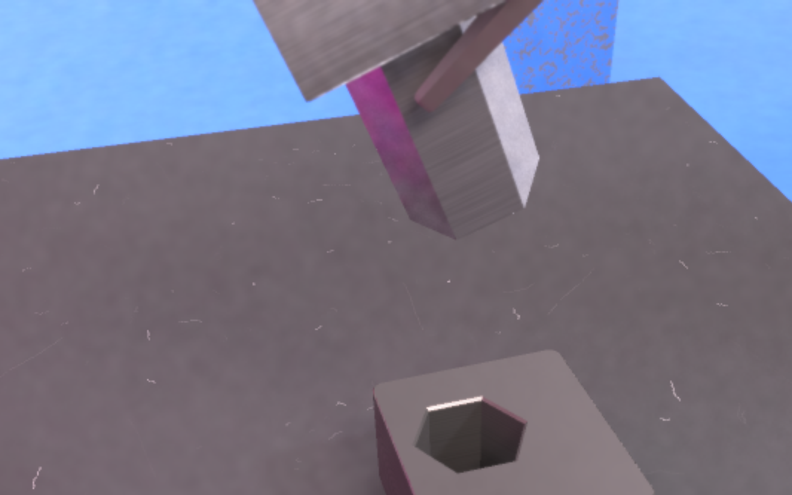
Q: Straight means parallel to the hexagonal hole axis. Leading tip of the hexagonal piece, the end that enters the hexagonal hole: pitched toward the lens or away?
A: Away
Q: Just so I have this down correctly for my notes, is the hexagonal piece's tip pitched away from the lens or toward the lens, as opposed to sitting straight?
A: Away
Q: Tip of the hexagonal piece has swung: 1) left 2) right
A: 2
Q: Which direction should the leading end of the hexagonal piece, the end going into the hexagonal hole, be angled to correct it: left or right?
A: left
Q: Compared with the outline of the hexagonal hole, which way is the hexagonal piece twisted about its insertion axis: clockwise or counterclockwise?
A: It's twisted clockwise.
